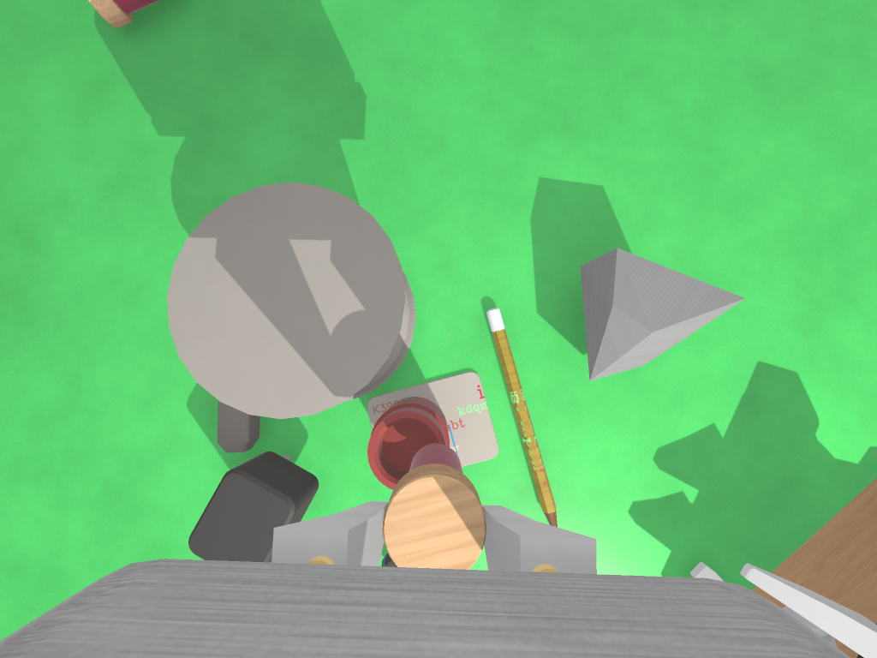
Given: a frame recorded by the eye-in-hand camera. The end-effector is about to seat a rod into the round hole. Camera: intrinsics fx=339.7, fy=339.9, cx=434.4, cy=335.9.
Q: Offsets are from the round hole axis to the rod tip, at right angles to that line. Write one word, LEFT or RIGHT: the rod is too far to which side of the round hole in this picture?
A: RIGHT
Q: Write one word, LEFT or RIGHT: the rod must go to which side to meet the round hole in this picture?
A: LEFT
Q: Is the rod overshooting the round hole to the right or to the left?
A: right
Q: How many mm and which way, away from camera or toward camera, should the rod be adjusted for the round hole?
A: 4 mm toward the camera.
